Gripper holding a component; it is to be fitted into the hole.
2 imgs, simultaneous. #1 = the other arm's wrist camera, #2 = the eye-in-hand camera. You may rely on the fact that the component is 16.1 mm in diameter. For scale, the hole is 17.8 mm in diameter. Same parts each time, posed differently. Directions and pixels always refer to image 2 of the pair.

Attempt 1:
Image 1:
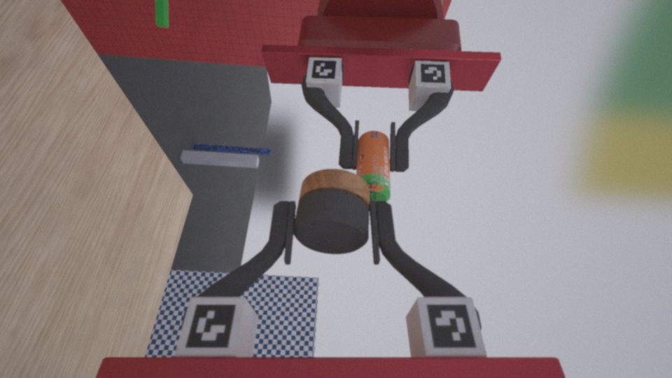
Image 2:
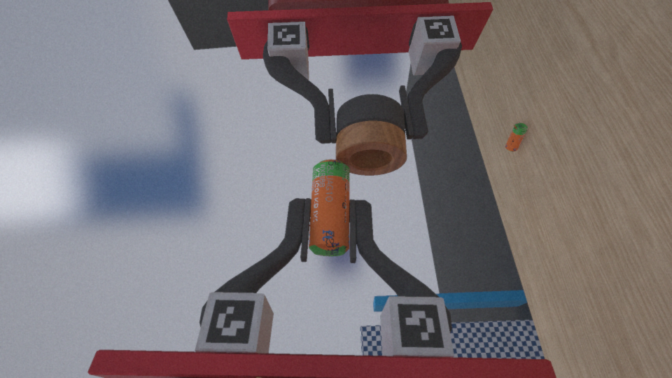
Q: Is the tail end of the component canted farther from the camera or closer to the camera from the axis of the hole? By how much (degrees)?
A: 0.0 deg
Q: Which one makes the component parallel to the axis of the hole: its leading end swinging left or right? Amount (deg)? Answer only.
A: 0.0 deg
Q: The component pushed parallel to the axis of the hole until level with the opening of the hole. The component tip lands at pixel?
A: (331, 165)
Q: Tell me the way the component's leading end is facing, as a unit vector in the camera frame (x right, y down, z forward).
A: [0.02, -0.93, 0.38]

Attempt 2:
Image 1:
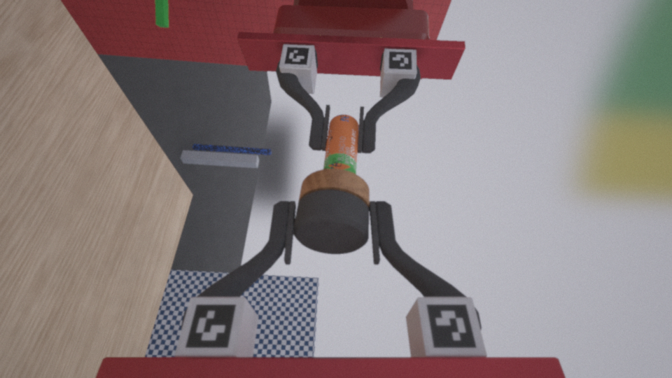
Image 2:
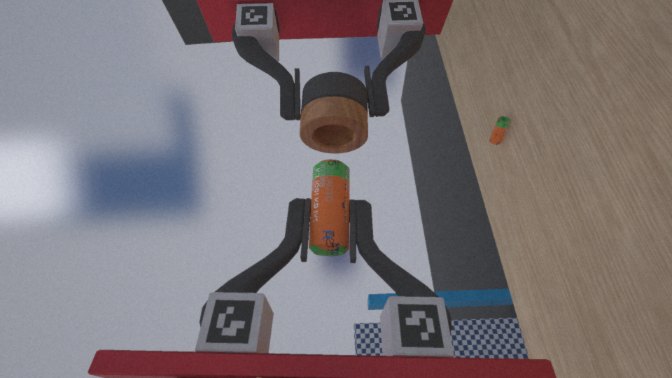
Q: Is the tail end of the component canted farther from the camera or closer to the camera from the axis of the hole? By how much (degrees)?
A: 0.0 deg
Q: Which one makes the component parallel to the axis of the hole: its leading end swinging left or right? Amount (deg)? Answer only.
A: 0.0 deg
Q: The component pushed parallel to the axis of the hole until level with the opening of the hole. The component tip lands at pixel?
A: (332, 143)
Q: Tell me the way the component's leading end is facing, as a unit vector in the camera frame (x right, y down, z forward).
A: [0.02, -0.93, 0.38]

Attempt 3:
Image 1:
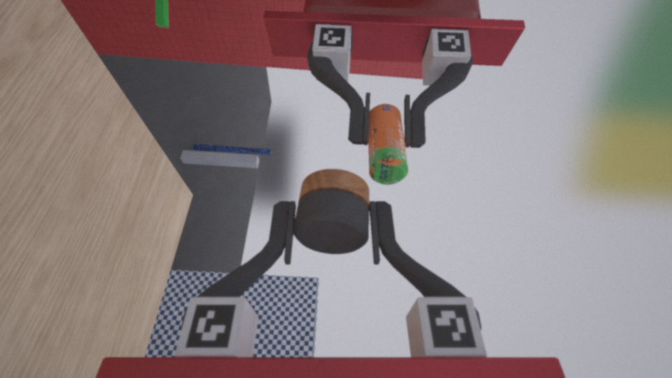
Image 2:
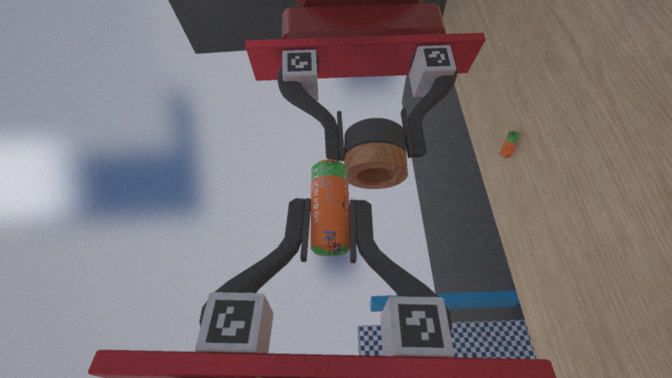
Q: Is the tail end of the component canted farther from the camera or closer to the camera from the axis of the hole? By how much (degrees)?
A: 0.8 deg farther
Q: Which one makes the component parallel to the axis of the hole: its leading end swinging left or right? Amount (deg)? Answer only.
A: 2.4 deg right
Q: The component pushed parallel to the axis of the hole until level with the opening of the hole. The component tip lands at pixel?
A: (329, 164)
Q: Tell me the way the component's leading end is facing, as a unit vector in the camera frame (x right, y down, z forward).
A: [-0.02, -0.93, 0.37]

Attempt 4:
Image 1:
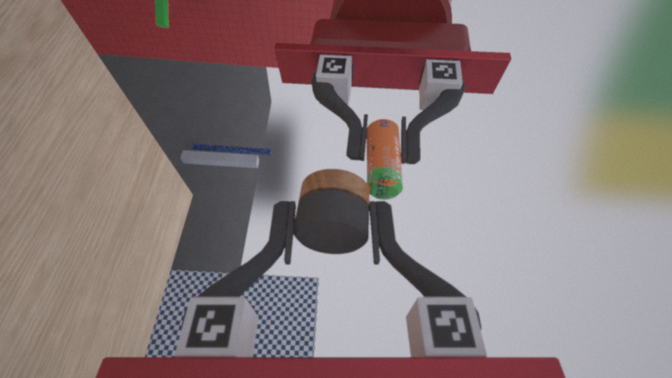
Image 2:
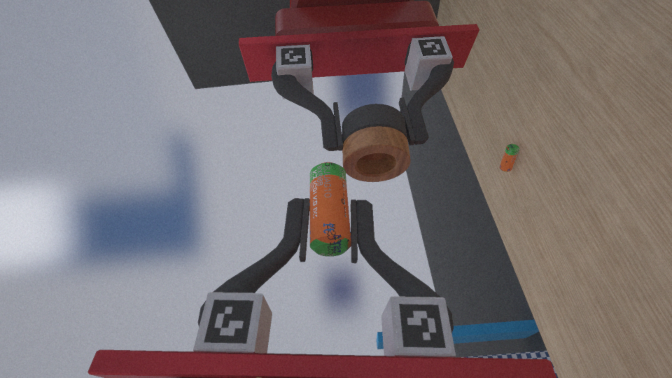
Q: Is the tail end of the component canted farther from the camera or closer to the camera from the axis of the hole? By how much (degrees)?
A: 6.3 deg closer
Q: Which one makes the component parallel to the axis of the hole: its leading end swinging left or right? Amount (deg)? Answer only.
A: 2.4 deg right
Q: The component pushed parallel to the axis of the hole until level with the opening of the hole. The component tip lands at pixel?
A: (327, 168)
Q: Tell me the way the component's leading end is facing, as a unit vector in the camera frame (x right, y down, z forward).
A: [-0.05, -0.82, 0.57]

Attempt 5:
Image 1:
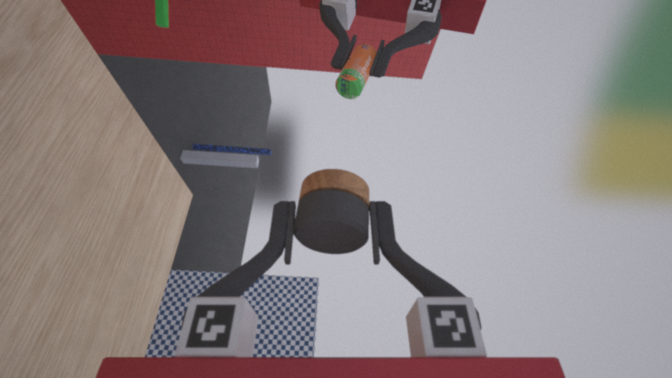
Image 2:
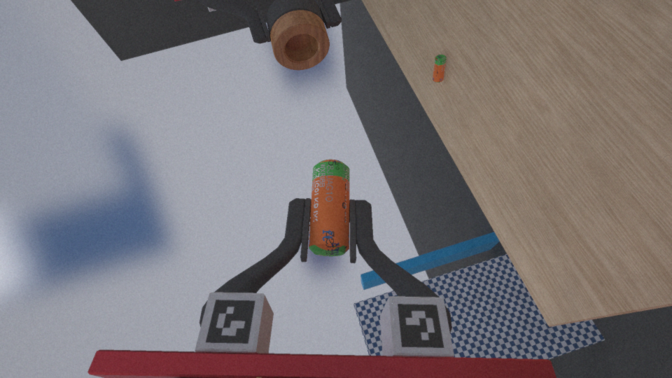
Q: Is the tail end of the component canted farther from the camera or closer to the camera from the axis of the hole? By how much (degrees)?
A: 2.1 deg closer
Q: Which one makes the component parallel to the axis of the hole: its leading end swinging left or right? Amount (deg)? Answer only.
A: 14.7 deg left
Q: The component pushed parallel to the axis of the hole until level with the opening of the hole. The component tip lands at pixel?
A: (299, 46)
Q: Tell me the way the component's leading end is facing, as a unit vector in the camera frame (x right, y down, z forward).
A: [0.02, -0.93, 0.38]
